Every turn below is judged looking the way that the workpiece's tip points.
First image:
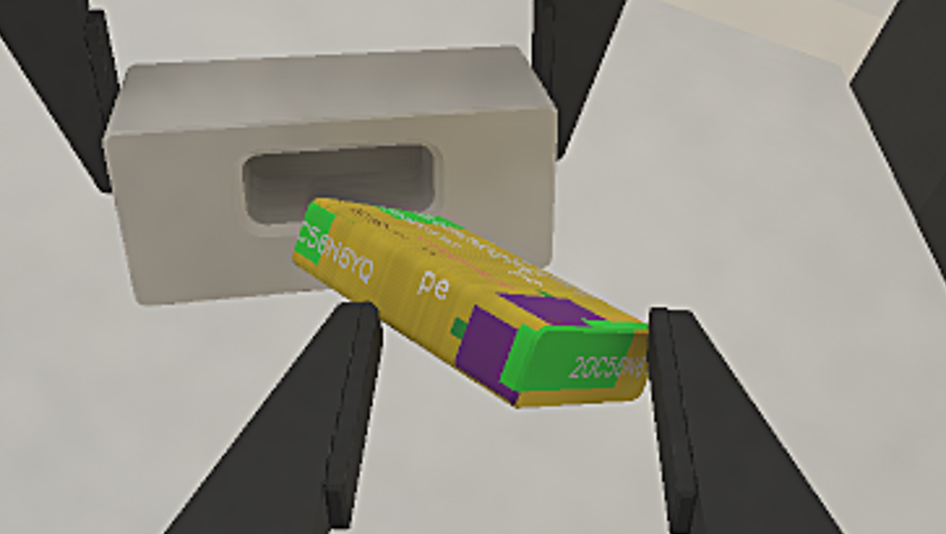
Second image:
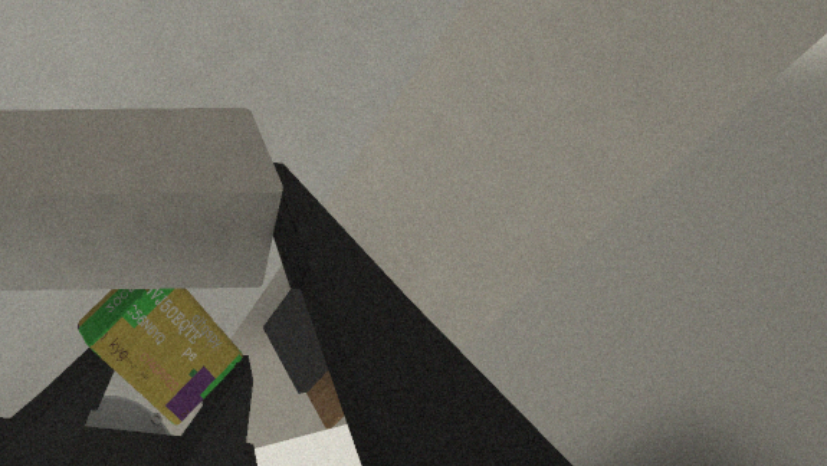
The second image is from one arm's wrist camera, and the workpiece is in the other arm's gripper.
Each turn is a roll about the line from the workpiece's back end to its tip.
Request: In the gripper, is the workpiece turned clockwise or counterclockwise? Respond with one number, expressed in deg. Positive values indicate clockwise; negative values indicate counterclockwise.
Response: 27
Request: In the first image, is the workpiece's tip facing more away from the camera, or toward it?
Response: Away
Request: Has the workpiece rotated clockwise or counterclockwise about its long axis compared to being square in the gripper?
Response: Clockwise
